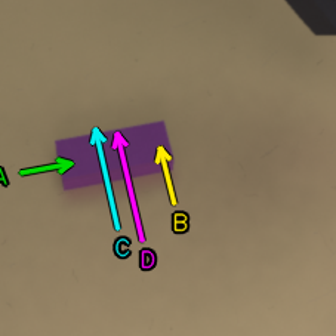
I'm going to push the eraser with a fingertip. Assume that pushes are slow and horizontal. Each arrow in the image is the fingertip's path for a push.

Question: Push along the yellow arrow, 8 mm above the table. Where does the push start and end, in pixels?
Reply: From [174, 203] to [160, 148]

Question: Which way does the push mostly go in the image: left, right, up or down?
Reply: up

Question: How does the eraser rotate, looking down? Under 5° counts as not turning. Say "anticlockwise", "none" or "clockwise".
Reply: anticlockwise
